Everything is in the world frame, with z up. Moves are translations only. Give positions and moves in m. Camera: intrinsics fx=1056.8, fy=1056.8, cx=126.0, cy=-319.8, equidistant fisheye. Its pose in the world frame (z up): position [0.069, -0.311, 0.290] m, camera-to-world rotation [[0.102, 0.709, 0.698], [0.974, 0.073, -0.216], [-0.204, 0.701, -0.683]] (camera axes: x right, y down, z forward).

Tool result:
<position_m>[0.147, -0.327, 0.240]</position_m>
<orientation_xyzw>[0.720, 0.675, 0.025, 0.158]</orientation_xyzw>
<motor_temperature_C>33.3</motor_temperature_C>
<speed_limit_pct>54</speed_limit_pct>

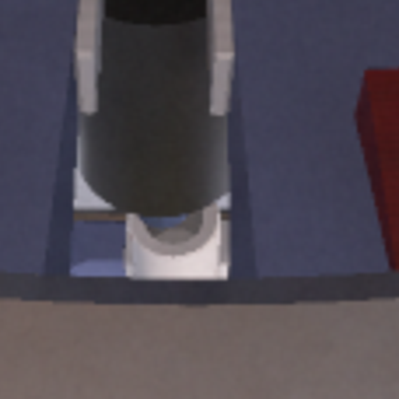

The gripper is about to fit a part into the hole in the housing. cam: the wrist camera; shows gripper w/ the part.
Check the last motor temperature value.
33.3 C

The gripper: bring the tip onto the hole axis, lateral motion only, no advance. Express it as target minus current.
[0.000, 0.000, -0.003]
